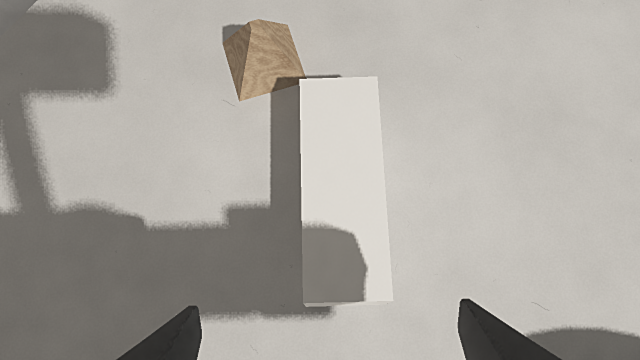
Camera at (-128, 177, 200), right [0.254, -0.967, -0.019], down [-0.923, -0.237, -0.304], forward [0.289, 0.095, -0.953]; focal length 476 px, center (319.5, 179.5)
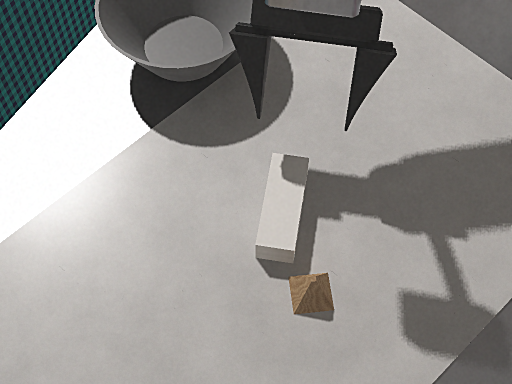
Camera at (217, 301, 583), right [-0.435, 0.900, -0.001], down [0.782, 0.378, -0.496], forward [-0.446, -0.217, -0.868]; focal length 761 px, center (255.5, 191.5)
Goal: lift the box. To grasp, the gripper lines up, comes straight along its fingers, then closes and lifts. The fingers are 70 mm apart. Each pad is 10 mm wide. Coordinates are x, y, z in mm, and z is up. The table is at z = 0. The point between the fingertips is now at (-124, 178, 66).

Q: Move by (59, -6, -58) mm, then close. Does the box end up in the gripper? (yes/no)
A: yes

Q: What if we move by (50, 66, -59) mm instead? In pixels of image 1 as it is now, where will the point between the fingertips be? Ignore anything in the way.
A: (210, 165)

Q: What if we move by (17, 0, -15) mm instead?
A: (342, 263)

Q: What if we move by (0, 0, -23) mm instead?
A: (330, 319)

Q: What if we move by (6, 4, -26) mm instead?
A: (320, 298)
